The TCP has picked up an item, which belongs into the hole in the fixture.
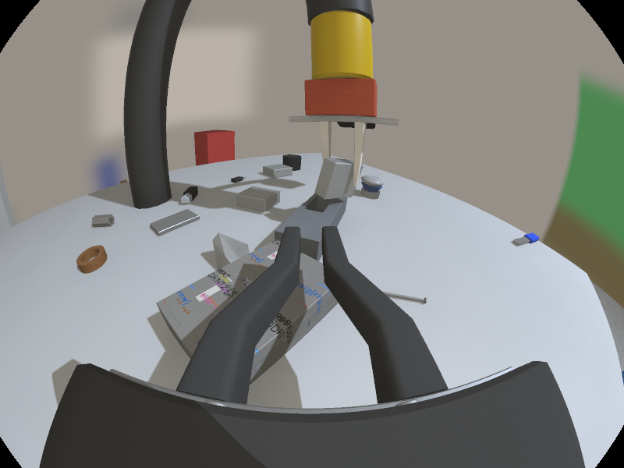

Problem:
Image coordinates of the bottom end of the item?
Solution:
[334, 195]
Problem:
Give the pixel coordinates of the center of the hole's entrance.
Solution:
[320, 203]
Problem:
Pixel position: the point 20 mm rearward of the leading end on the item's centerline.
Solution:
[339, 178]
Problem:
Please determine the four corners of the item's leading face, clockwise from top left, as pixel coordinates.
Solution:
[315, 193], [342, 191], [350, 197], [324, 199]
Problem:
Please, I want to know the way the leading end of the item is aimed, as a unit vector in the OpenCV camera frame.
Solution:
[-0.24, 0.79, 0.56]
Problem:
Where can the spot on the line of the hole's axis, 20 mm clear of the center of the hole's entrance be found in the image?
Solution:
[322, 185]
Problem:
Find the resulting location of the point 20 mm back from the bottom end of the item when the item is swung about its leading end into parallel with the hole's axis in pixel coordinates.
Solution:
[336, 177]
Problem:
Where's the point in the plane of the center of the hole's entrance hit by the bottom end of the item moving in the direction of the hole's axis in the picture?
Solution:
[332, 203]
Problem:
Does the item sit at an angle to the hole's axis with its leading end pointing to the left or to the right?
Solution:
Left
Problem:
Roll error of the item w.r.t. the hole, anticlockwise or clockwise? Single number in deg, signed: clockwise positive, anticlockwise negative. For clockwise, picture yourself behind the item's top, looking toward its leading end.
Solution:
32
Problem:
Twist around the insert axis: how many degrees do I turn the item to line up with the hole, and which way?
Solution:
32°, counterclockwise
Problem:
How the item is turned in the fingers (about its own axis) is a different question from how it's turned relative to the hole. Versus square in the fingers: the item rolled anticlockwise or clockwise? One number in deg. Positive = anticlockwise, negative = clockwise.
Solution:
-32
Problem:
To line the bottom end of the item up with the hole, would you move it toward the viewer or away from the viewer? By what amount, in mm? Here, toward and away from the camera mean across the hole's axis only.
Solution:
Can't tell exactly from this view: probably between 11.0 mm toward and 2.0 mm away. A closer look or another angle would help.
